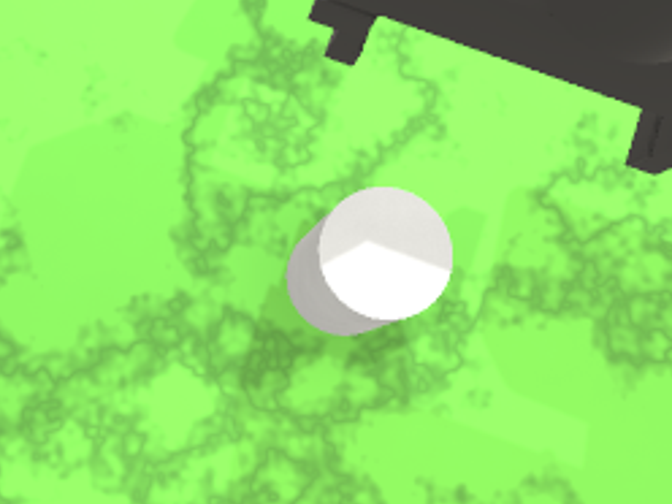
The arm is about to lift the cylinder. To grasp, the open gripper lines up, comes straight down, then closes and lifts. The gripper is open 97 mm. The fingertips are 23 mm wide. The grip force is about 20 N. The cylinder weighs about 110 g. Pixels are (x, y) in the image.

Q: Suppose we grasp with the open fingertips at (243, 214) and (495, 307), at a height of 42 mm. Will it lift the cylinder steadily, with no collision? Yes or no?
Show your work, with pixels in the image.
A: Way in: clear.
The fingers overlap it by 30 mm from their tips.
Width at the pads: 45 mm
Once gripped, the pads press on it head-on.
Weight: about 110 g
Center of mass: (362, 266), 1 mm horizontally from the middle of where it's gripped
The pads can hold that.
Answer: Yes
